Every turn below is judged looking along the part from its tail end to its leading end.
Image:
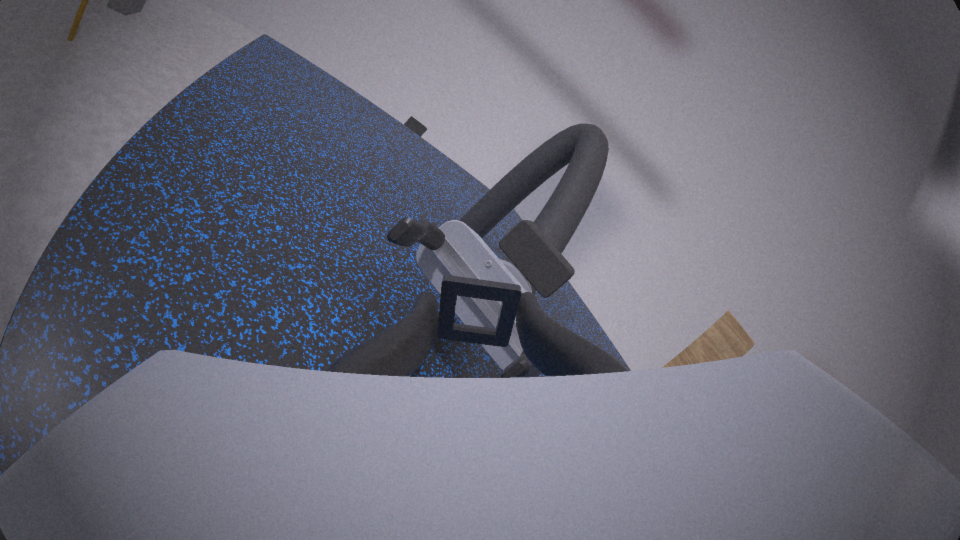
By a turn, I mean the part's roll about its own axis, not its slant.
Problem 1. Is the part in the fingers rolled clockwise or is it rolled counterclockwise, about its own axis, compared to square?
clockwise
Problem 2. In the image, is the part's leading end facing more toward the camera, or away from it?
away
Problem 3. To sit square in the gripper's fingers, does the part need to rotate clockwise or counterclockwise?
counterclockwise
